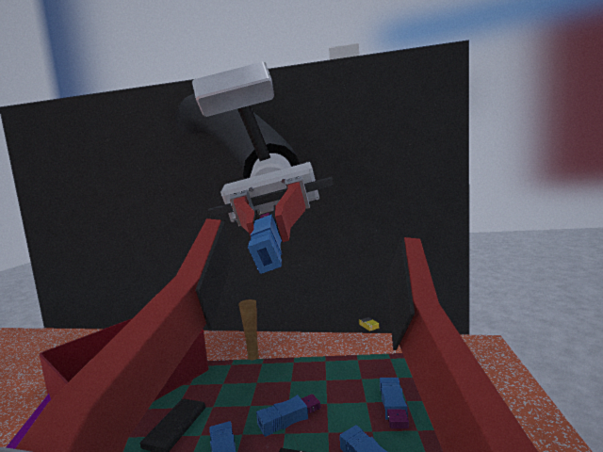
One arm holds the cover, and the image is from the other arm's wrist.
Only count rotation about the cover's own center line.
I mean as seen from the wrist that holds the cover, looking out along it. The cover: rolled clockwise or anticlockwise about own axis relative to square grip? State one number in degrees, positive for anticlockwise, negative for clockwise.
-6.3
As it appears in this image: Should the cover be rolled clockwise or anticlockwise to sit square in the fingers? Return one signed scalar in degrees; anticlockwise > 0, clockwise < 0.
-6.3
